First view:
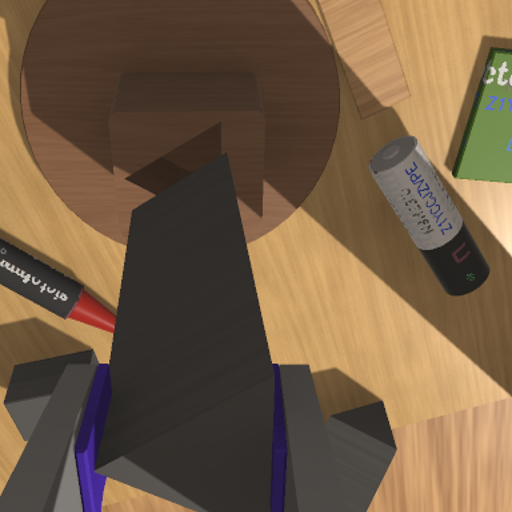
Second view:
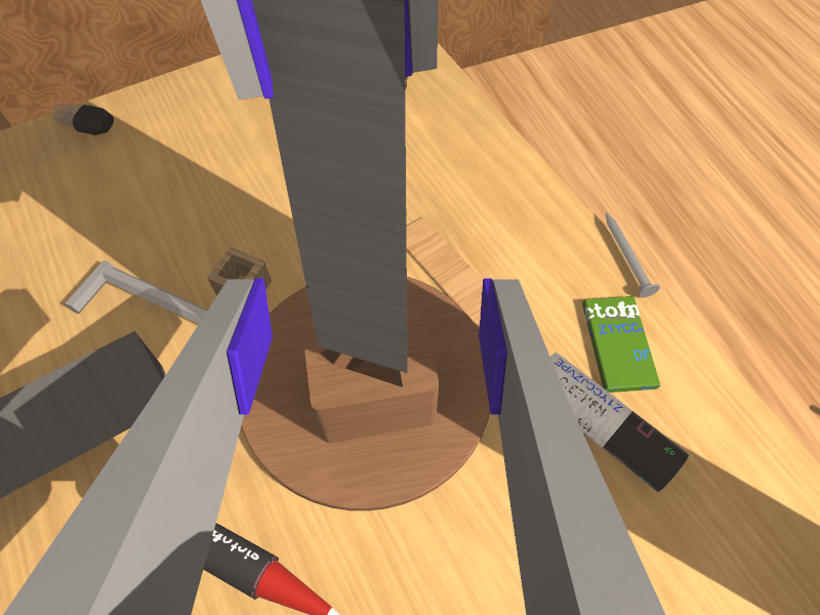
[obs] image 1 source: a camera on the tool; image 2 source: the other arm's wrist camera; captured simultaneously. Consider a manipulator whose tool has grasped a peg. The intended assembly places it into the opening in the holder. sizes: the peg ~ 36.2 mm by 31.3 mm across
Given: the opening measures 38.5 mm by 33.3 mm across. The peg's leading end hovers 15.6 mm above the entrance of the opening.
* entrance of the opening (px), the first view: (189,177)

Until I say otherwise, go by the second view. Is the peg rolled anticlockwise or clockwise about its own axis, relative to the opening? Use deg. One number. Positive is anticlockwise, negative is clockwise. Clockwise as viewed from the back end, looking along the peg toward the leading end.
0
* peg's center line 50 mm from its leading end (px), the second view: (365,248)
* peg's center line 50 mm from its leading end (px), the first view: (199,268)
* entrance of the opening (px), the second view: (368,349)
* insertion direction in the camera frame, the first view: [-0.04, -0.65, 0.76]

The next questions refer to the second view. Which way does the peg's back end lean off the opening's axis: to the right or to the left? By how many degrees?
right, 1°

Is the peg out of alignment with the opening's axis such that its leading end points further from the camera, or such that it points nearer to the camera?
nearer

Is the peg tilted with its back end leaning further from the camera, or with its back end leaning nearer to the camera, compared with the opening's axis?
further
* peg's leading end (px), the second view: (372,338)

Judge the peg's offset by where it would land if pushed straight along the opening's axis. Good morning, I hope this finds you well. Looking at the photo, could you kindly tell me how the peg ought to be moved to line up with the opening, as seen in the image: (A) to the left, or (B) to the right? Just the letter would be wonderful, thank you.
A

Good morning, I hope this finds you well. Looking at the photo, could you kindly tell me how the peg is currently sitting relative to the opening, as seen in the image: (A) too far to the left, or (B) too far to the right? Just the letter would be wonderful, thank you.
B
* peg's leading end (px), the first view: (195,208)
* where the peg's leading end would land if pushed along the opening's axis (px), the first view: (195,187)
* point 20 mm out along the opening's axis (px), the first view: (188,204)
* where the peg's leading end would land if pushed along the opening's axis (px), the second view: (374,356)
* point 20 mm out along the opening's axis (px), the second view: (365,325)

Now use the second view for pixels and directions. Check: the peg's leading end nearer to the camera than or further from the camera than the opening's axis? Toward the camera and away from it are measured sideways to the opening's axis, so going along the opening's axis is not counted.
nearer

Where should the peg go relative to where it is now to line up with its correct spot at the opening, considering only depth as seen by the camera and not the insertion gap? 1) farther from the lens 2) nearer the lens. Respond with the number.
1
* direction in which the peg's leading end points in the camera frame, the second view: [0.00, 0.62, 0.78]

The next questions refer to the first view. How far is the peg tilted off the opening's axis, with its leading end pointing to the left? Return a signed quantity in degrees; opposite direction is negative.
1
